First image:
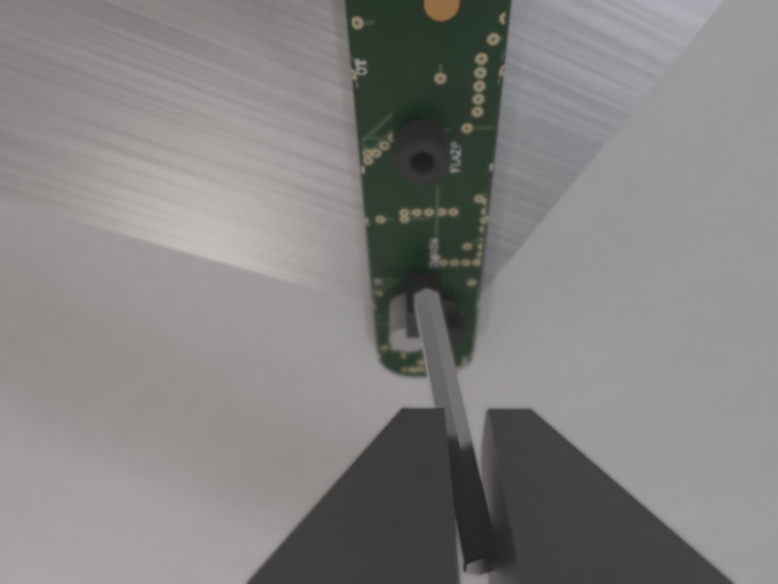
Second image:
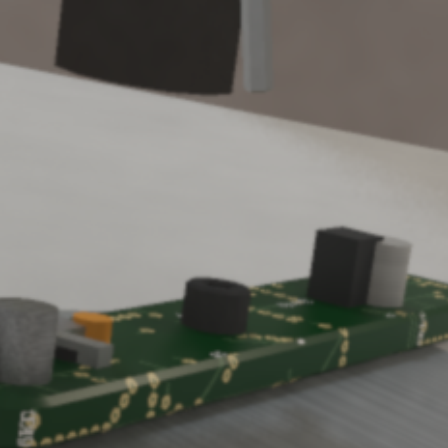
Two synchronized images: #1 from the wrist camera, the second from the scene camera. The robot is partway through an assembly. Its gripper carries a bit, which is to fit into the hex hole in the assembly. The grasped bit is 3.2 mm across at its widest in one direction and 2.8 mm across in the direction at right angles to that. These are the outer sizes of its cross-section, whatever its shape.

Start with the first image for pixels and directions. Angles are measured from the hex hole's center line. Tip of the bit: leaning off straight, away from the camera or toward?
Away
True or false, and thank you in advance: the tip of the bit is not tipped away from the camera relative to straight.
False
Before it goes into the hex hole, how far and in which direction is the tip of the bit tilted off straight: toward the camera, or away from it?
8° away from the camera
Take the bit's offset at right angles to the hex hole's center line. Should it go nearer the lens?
Yes
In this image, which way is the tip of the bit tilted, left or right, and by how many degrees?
Left, 7 degrees
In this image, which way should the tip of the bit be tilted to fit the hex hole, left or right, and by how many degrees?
Right, 7 degrees
